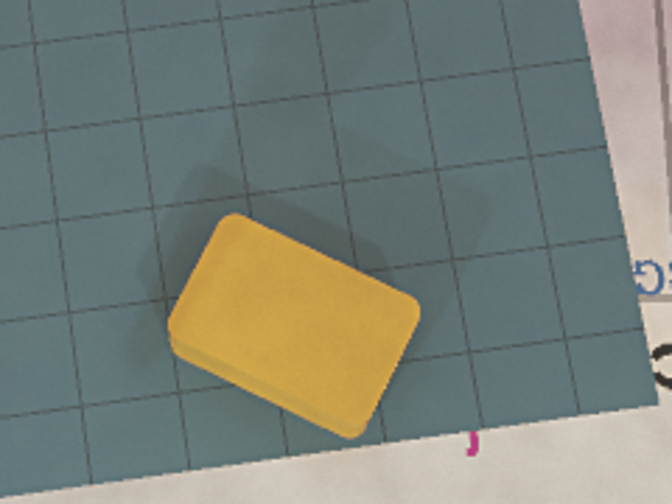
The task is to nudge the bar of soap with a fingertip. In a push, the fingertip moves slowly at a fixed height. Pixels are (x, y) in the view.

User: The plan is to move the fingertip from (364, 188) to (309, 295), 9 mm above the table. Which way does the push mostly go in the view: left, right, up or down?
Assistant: down

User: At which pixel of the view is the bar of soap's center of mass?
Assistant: (292, 327)

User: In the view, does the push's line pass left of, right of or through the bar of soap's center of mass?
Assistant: Through it

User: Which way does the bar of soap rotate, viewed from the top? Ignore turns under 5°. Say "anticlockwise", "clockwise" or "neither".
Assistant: neither
